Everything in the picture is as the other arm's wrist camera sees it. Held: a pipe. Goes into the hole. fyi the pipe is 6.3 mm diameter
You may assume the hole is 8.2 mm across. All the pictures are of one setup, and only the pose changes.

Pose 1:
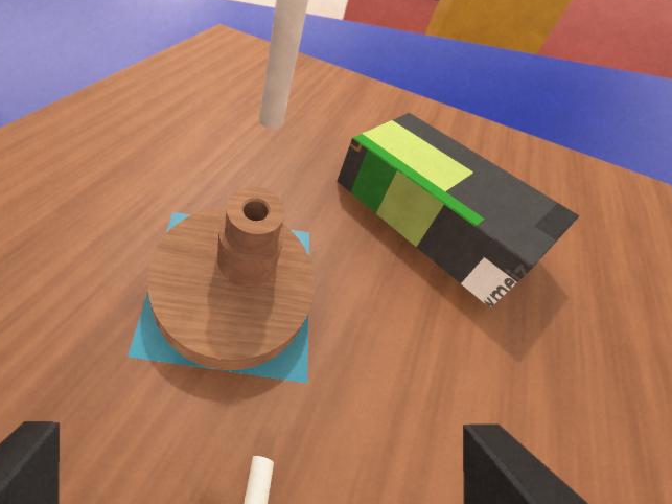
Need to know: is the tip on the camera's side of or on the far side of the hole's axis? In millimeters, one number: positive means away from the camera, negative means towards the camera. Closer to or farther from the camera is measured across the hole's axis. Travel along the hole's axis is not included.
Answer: 0
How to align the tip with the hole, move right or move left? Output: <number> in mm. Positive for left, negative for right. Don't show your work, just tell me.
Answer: 0
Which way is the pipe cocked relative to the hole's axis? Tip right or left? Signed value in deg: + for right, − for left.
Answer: 0
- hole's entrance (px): [255, 209]

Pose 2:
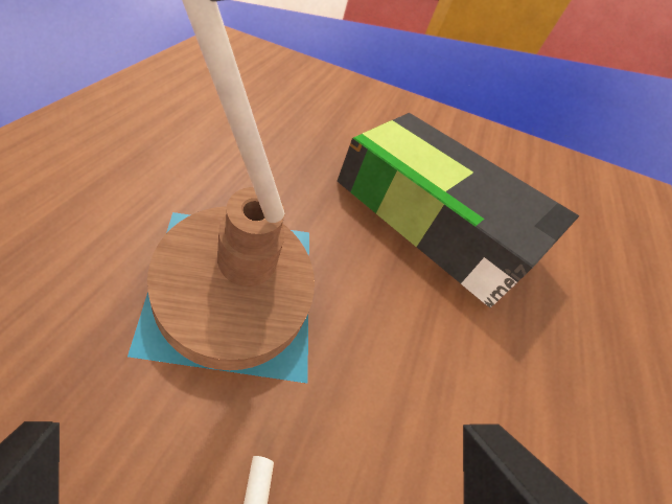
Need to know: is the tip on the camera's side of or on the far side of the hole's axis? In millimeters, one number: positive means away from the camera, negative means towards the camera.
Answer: -4
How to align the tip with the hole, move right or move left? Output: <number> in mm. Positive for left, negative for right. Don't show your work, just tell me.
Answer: +6
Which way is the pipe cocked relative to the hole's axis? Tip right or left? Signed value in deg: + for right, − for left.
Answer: +21
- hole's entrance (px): [255, 209]
